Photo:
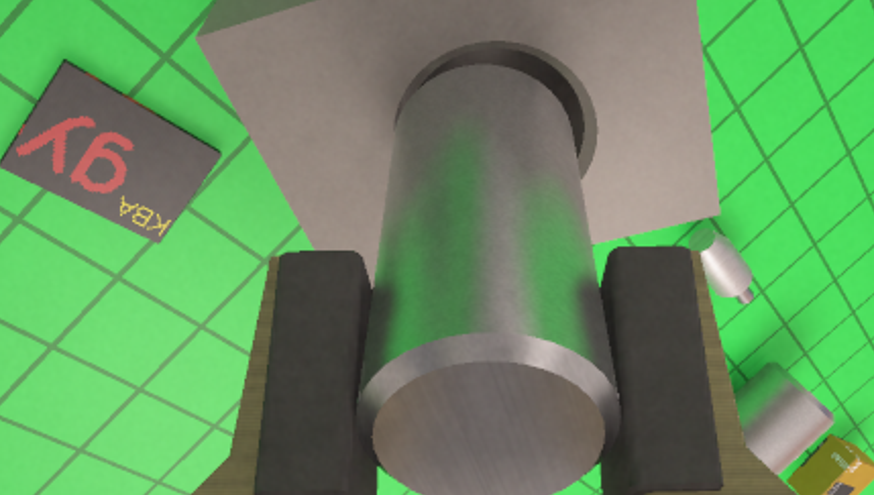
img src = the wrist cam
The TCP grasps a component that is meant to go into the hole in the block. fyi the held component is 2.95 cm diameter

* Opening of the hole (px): (495,140)
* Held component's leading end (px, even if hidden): (483,143)
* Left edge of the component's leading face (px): (407,145)
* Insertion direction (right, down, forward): [-0.02, -0.70, 0.72]
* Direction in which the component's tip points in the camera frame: [-0.02, -0.70, 0.72]
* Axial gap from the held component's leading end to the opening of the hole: 2.1 mm
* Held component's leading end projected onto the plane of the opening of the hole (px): (483,137)
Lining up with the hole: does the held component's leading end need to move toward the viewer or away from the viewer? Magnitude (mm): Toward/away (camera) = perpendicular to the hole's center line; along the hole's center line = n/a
0.6 mm away
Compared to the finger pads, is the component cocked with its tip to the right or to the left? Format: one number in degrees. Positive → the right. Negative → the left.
-0.1
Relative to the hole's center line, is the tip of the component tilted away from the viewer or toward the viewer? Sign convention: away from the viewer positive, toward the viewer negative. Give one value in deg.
0.0
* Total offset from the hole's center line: 2.2 mm
